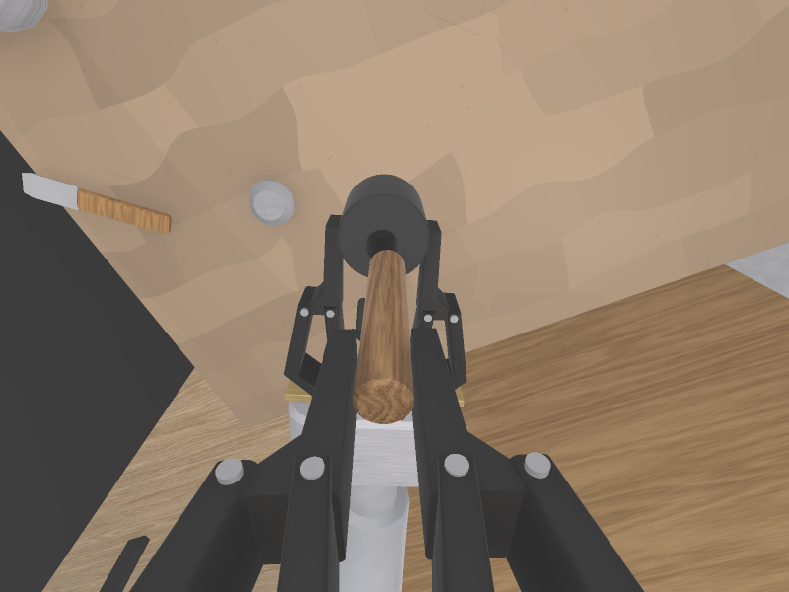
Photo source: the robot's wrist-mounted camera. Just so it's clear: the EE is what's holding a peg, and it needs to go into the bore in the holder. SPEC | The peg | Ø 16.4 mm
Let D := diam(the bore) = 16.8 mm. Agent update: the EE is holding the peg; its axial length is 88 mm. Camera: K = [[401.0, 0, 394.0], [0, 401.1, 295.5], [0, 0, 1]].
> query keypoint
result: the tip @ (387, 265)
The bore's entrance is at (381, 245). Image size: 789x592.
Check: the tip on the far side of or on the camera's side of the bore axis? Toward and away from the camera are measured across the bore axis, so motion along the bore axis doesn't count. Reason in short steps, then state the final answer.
Tip at (387, 265), bore at (381, 245)
Gap along the axis ≈ 19.6 mm
Pushed straight in, it lands at (387, 248)
Its miss has a component of 2.9 px away from the camera
Scale that way ≈ 1.88 px/mm
Offset = 2.9 / 1.88 = 1.5 mm
Answer: far side

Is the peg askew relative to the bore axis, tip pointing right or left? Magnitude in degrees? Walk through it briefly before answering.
Tip at (387, 265)
50 mm back along its center line: (385, 326)
If it were straight, that would be at (387, 326)
The difference has a component of 1.8 px left
At about 2.89 px/mm, that's 1.8 / 2.89 = 0.6 mm
Its rear end leans asin(0.6 / 50) = 1° that way, so its tip points right
Answer: right, 1 degree

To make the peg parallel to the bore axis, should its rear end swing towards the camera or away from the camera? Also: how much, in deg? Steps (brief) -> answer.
If it were straight, the peg would be seen about 25° from end-on
It's seen about 25° from end-on
Its rear end leans 25 - 25 = 0°
Answer: 0 degrees
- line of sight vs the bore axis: 22 degrees
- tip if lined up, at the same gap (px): (381, 262)
